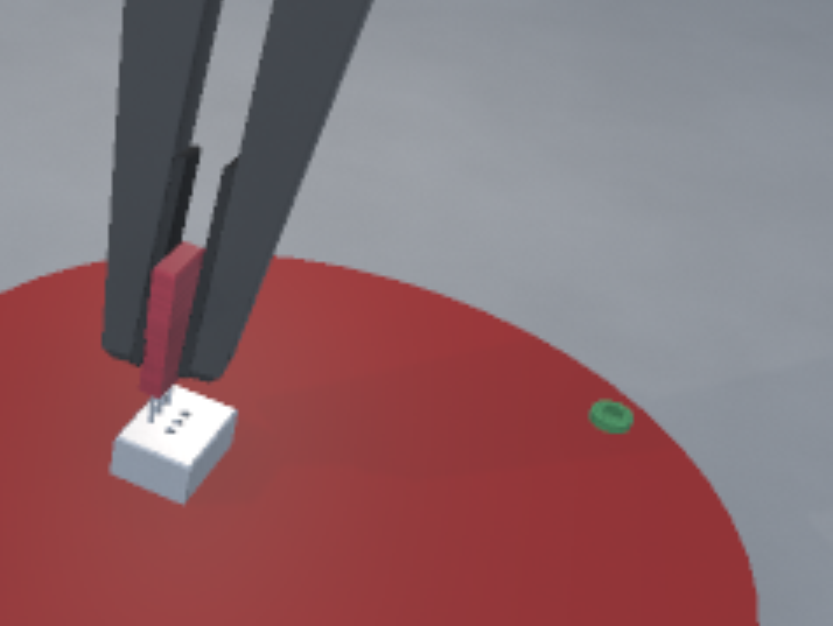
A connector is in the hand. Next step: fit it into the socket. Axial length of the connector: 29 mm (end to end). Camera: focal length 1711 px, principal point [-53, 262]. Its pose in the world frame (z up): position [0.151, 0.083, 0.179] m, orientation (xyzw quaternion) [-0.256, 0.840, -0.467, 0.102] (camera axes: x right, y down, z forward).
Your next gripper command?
Swing the connector's top 4° away from the viewer, pivoting on its tip. Twist it 4° anticlockwise, as seen from its top. Shift the connector 3.0 mm to the right and 1.2 mm toward the viewer. Then slide it straight in.

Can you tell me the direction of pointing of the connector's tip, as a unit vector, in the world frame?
[0.00, -0.07, -1.00]

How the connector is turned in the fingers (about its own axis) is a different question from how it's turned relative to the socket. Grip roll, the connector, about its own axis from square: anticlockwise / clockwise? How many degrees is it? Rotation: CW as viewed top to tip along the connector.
Unclear from this view: probably between 39° clockwise and 5° clockwise. A closer look or another angle would help.

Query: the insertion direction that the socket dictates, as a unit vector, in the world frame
[0.00, 0.00, -1.00]

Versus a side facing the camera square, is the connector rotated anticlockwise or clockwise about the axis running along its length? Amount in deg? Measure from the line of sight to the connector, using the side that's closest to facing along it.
Hard to tell from this view: probably between 45° clockwise and 11° clockwise. A closer look or another angle would help.

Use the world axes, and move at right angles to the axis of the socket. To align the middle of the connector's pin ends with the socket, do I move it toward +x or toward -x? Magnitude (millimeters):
3.2 mm -x

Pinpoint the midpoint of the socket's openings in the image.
[177, 422]

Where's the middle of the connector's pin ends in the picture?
[159, 412]

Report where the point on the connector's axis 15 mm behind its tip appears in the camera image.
[169, 334]

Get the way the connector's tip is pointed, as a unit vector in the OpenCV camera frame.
[-0.03, 0.80, 0.59]

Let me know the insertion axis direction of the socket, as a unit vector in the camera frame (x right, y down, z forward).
[-0.07, 0.84, 0.54]

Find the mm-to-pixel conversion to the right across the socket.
6.7

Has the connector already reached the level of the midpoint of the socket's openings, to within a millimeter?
yes

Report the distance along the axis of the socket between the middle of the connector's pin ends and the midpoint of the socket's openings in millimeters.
0.4 mm

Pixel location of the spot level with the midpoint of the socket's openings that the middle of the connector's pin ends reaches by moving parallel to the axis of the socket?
[158, 414]
